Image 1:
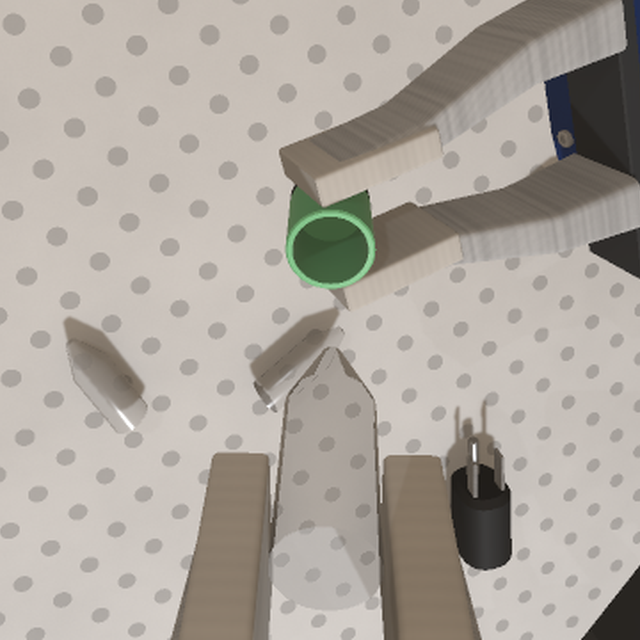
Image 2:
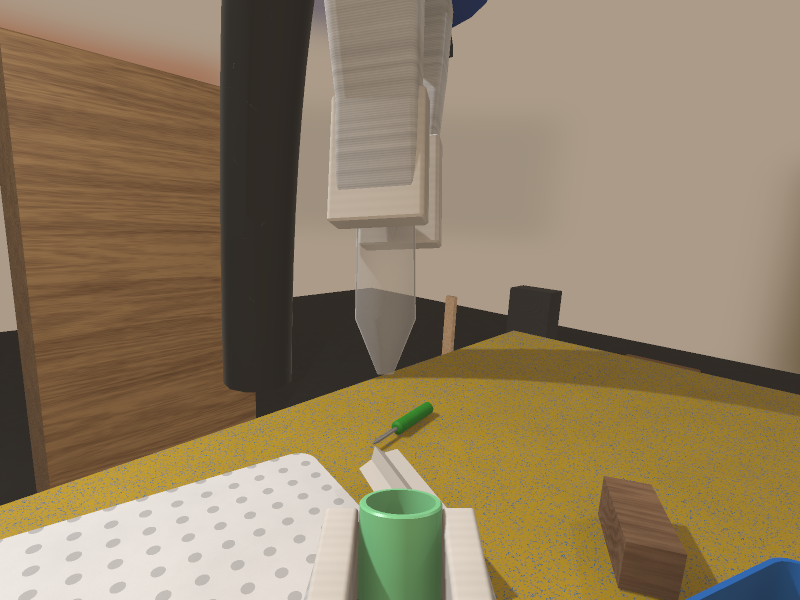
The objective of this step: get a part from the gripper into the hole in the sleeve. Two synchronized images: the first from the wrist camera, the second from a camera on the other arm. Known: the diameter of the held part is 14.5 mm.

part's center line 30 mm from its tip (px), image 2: (385, 249)
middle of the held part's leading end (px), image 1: (331, 355)
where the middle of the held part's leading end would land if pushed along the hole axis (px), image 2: (382, 499)
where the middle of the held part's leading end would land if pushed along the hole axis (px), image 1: (330, 269)
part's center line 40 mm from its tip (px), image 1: (325, 568)
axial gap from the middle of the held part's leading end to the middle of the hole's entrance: 28 mm
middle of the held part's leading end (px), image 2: (385, 374)
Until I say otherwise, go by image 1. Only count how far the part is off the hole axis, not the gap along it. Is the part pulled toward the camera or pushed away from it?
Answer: pushed
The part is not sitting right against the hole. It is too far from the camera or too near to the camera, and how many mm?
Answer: Too far from the camera, by 4 mm.
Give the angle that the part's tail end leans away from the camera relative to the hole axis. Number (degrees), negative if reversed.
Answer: 2
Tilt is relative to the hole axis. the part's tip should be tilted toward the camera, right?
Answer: no
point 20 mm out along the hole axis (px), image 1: (330, 307)
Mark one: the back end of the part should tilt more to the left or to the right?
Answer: right
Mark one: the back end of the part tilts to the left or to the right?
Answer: left
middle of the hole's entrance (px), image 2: (400, 501)
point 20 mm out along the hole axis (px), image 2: (402, 410)
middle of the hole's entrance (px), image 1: (330, 250)
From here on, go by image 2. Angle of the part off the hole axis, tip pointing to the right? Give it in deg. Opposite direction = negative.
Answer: 1
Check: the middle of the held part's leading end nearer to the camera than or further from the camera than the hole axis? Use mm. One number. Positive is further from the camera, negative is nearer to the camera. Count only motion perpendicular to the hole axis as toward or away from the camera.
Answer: 1
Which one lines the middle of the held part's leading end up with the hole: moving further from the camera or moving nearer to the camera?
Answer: nearer
